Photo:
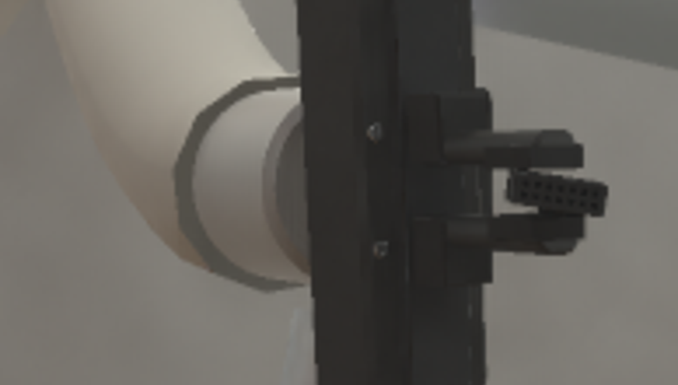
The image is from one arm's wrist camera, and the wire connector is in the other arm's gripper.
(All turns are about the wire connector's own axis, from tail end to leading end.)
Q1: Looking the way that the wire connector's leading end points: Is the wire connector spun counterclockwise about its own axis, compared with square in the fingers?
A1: yes
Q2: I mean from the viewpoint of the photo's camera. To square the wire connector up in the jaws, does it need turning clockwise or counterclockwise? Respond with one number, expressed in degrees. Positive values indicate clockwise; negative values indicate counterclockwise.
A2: -11
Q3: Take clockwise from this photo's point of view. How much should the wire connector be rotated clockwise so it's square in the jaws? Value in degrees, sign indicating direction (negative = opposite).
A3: -11
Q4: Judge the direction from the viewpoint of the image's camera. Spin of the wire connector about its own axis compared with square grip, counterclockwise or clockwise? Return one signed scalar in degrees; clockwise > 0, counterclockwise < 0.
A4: 11
